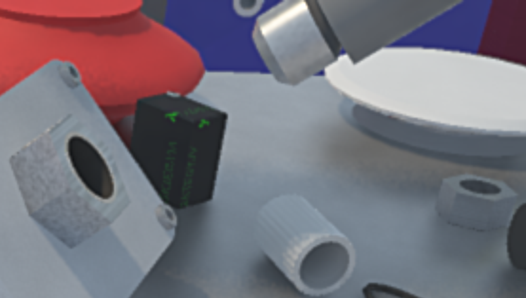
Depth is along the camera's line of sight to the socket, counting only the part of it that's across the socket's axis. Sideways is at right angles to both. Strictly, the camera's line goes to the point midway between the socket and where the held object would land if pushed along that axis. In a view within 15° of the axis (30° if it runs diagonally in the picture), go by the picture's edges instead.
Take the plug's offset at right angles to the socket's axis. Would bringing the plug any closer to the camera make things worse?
No
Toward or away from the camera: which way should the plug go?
Toward the camera
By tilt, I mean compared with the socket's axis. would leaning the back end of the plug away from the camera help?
no
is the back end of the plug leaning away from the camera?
yes
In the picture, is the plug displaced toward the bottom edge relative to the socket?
Yes
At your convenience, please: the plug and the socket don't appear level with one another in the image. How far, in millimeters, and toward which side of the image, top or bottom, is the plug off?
Toward the bottom, 1.6 mm
